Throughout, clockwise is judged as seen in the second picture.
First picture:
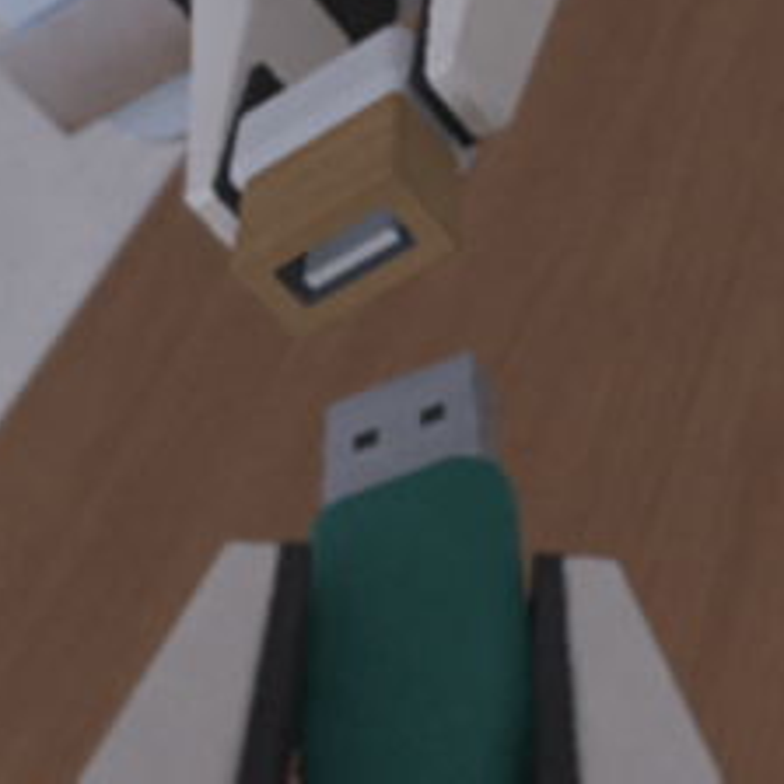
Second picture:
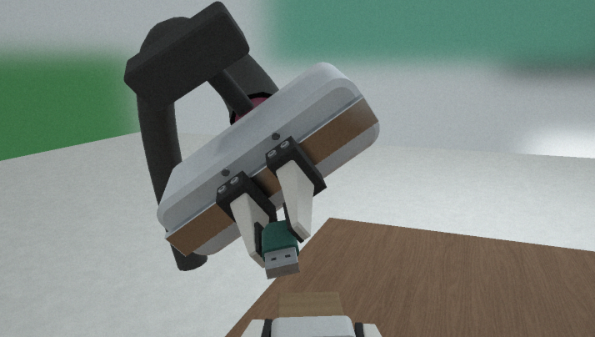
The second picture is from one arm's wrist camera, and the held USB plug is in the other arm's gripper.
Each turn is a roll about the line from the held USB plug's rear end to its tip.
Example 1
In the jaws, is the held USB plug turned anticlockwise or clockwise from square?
clockwise
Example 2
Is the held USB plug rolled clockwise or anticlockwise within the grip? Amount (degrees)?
26° clockwise
